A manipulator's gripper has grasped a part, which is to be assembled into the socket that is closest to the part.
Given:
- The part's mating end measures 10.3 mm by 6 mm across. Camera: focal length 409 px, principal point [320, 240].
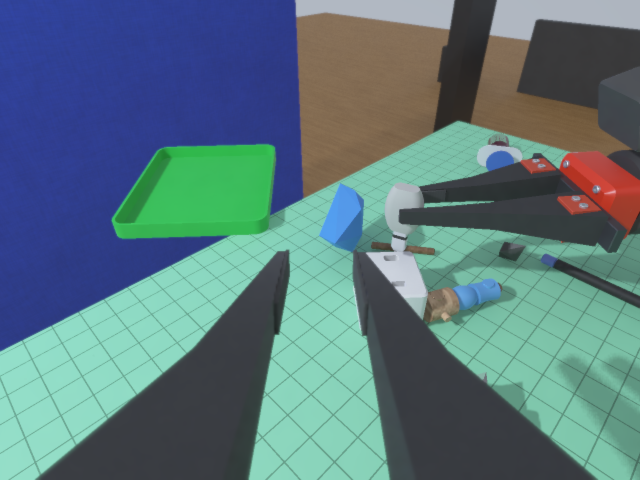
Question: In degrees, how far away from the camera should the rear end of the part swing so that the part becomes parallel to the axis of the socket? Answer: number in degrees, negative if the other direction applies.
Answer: +3
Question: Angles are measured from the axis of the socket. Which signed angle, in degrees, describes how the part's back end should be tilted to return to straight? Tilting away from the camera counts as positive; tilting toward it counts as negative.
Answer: +3°
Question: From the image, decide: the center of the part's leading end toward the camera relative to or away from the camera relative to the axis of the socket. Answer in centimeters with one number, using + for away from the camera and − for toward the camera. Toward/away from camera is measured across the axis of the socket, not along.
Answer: +0.15
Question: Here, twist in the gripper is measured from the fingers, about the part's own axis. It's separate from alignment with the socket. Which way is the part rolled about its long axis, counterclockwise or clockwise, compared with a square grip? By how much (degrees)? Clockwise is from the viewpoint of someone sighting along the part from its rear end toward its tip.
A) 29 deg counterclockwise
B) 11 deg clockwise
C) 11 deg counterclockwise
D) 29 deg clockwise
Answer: D
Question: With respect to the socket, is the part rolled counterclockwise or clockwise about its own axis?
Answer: Clockwise
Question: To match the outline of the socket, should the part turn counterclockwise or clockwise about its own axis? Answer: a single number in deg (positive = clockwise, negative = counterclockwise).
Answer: -29
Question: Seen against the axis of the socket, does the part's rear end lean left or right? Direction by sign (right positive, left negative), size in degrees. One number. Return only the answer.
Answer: +1
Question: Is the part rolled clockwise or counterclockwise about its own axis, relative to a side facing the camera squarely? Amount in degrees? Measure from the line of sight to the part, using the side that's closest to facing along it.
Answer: Clockwise, 12 deg
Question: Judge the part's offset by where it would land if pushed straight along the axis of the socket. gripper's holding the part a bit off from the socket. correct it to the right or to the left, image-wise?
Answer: to the left
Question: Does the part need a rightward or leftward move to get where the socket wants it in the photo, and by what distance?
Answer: Leftward, 4.0 mm
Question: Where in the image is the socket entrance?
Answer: [391, 257]
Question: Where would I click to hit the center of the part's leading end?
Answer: [398, 249]
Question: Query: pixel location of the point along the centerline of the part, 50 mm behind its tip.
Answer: [406, 189]
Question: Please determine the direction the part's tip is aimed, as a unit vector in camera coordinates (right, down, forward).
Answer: [0.01, 0.77, 0.64]
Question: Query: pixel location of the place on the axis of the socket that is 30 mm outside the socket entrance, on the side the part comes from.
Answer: [395, 223]
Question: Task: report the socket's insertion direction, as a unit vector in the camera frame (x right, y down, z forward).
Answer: [0.01, 0.80, 0.60]
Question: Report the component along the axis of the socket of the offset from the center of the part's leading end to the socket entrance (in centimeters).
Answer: 0.70 cm
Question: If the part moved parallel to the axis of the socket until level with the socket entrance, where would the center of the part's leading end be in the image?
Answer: [397, 257]
